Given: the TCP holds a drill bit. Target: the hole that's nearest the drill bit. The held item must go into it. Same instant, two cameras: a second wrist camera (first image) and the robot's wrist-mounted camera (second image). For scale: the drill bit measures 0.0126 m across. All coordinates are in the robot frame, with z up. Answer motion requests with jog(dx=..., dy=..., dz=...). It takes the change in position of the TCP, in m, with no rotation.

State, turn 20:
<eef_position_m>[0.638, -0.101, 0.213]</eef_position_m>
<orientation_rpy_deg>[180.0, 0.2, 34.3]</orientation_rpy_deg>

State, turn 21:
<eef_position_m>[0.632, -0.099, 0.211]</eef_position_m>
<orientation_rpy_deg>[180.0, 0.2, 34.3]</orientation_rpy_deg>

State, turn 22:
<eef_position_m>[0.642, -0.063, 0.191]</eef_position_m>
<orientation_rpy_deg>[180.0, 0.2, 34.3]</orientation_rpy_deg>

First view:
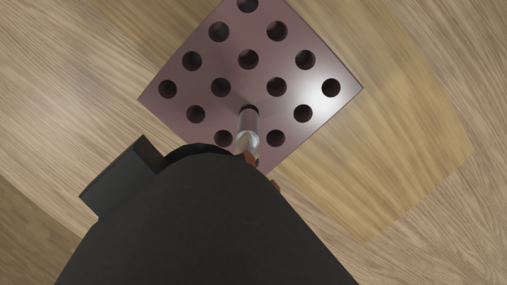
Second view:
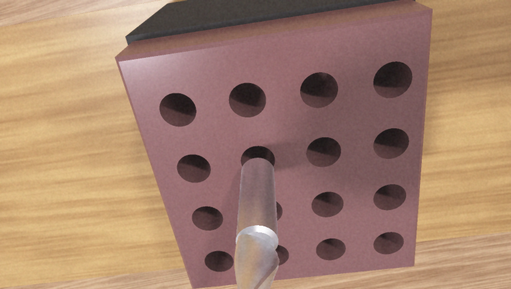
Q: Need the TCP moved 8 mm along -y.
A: jog(dx=0.000, dy=-0.008, dz=0.000)
